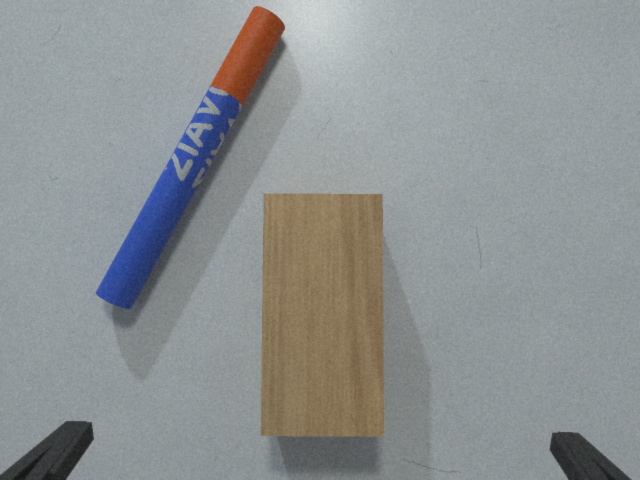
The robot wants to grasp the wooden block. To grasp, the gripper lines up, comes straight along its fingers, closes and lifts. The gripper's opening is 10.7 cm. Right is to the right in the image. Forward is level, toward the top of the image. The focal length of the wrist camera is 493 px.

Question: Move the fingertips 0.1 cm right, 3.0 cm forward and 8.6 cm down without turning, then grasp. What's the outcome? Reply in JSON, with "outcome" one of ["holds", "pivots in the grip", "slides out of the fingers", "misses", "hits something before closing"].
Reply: {"outcome": "holds"}
